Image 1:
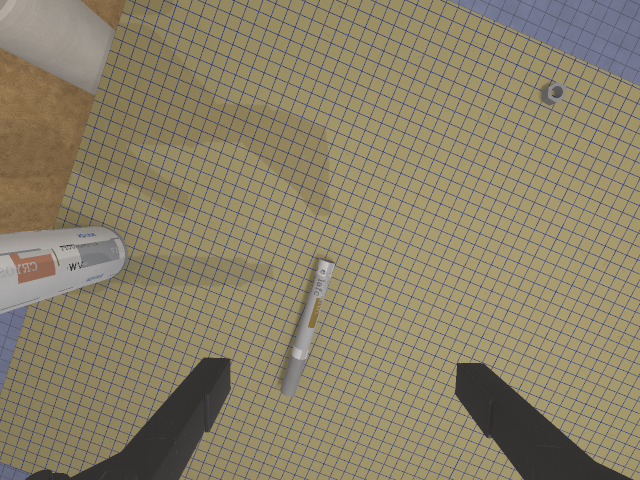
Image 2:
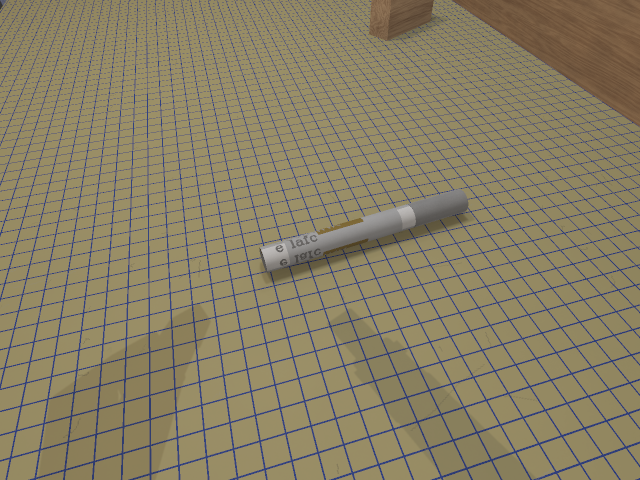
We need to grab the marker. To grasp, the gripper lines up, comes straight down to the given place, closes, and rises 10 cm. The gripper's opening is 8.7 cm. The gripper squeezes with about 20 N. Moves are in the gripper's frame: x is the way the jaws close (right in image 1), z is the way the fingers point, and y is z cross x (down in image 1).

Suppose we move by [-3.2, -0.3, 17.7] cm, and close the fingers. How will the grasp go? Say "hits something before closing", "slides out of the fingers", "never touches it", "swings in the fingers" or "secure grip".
secure grip

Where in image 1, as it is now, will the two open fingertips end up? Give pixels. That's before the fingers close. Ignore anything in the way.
[252, 270] and [341, 272]

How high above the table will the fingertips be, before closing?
0.6 cm

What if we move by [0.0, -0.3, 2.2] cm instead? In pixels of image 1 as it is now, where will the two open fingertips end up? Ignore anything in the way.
[245, 340] and [434, 344]

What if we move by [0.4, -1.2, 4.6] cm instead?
[264, 305] and [425, 309]

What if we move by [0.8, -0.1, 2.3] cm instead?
[263, 344] and [451, 347]

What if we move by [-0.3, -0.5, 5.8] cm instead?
[255, 309] and [405, 312]
